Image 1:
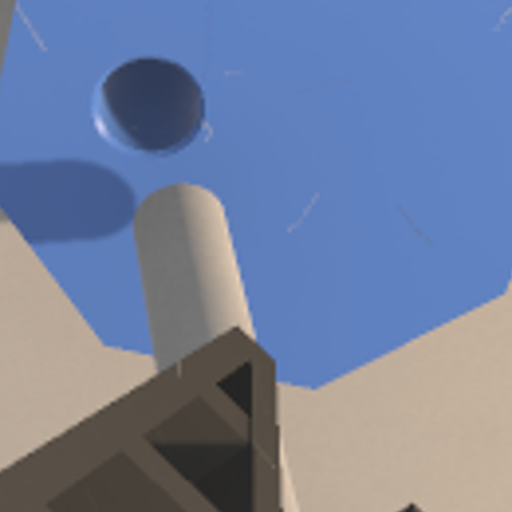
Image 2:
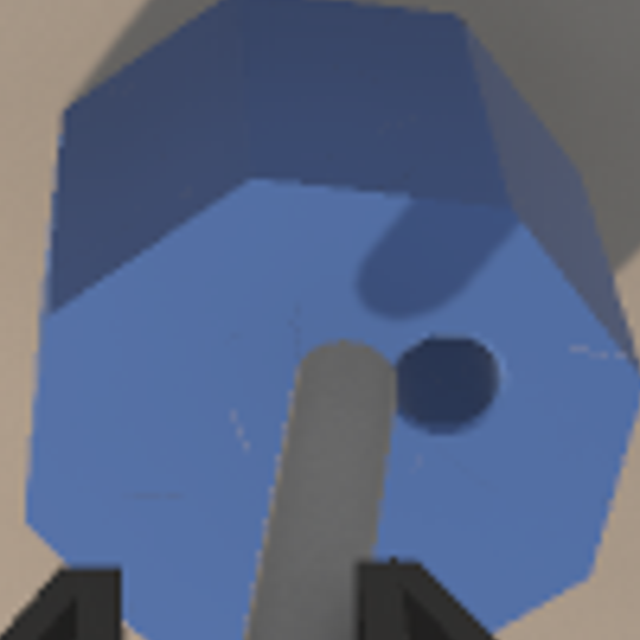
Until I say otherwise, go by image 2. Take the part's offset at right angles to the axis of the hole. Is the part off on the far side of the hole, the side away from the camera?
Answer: No

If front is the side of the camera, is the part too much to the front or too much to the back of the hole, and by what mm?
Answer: Too much to the front, 4.3 mm.

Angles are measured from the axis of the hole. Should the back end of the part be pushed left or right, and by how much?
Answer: Right, 10.0°

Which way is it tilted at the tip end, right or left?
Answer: right

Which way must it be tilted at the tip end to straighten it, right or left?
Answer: left

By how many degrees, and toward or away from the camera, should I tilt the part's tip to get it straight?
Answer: 2.2 degrees, away from the camera.

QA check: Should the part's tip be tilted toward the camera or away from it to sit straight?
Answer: The tip should be tilted 2.2° away from the camera.

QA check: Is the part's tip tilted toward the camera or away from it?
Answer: The tip is tilted 2.2° toward the camera.

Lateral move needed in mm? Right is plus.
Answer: 7.0 mm

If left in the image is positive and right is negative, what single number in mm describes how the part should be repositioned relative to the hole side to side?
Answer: -7.0 mm

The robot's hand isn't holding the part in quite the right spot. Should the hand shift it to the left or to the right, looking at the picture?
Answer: It should shift it to the right.
